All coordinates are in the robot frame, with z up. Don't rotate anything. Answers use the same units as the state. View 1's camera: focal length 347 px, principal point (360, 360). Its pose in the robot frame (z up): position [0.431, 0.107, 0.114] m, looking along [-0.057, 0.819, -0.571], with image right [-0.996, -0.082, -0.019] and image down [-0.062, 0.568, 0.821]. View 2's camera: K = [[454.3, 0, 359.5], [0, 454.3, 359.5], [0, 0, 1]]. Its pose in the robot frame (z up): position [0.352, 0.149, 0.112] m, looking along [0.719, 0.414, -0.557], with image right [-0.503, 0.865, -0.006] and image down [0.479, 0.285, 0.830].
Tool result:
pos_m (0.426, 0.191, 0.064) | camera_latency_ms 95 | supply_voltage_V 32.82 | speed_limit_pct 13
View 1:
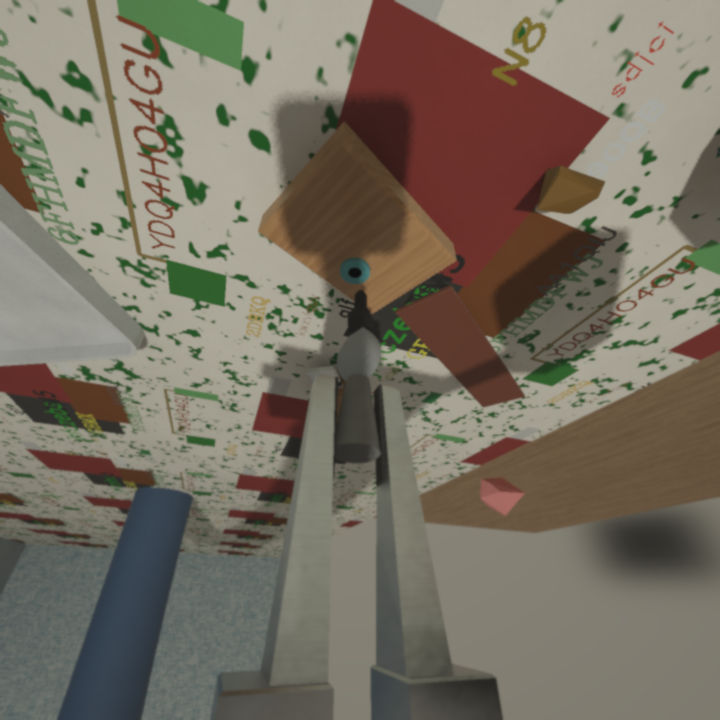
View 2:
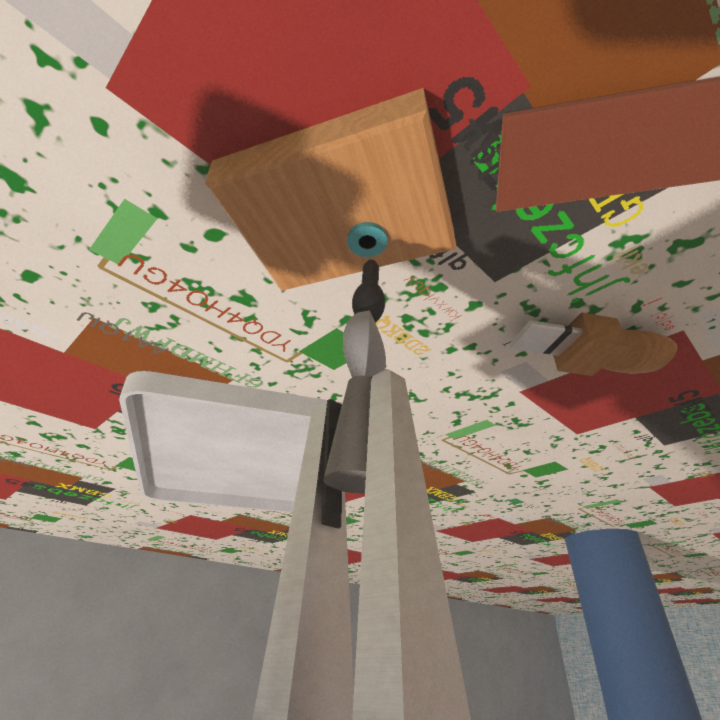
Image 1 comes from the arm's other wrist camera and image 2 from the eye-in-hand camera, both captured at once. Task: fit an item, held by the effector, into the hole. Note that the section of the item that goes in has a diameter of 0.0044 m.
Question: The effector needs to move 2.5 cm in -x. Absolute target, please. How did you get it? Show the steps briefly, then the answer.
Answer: Now at (0.426, 0.191, 0.064)
Move by (-0.025, 0.000, 0.000)
x: 0.426 - 0.025 = 0.401
y: 0.191 + 0.000 = 0.191
z: 0.064 + 0.000 = 0.064
=> (0.401, 0.191, 0.064)
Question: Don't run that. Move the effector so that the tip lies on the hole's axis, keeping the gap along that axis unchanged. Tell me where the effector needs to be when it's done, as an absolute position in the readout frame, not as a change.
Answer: (0.428, 0.191, 0.064)
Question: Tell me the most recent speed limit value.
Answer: 13%
